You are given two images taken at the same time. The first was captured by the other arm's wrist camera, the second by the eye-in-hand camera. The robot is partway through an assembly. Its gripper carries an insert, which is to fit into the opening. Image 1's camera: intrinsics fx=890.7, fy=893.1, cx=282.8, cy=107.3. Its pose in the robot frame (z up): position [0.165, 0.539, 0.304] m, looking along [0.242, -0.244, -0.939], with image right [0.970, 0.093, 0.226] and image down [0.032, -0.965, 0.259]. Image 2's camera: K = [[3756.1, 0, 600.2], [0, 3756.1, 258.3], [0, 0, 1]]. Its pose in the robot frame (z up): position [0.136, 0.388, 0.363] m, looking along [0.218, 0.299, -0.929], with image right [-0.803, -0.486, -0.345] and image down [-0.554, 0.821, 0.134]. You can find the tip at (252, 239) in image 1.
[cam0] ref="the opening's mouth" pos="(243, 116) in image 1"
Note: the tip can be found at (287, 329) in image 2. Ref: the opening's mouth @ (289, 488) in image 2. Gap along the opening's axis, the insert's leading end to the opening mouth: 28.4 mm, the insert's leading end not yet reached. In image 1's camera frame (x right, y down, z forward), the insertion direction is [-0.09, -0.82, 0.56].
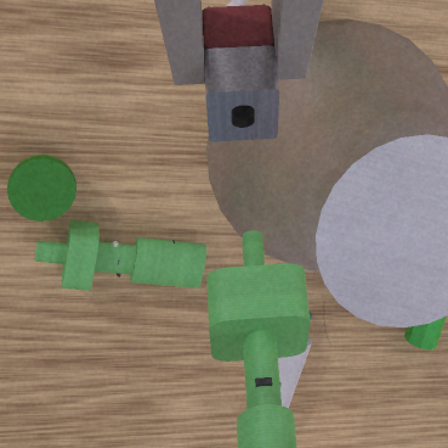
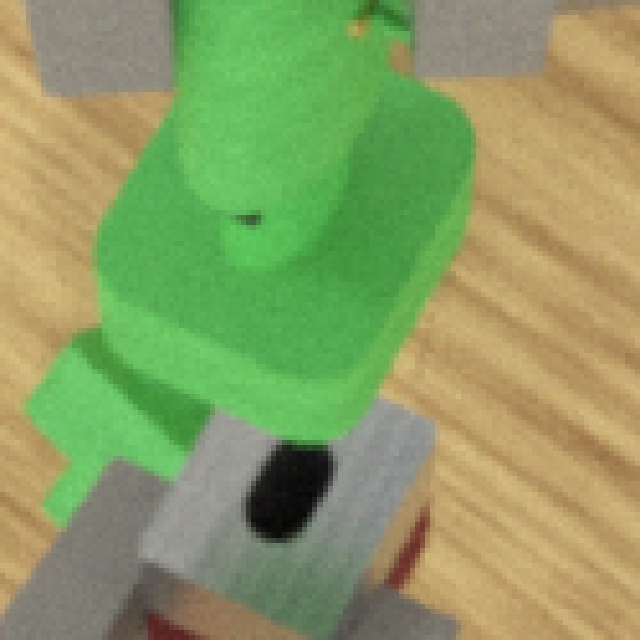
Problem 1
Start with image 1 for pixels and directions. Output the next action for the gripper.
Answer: It's lined up and straight, so push it straight in.
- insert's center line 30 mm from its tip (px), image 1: (263, 396)
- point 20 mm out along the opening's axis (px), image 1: (249, 200)
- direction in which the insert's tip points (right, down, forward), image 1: [-0.09, -0.82, 0.56]
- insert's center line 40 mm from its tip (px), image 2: (286, 35)
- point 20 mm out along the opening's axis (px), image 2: (289, 379)
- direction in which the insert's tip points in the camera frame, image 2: [-0.07, 0.41, 0.91]
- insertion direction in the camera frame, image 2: [-0.07, 0.41, 0.91]
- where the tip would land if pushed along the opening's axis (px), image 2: (288, 490)
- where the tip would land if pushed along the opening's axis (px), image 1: (243, 116)
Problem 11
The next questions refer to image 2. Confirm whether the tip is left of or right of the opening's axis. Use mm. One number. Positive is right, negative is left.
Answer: -0.1
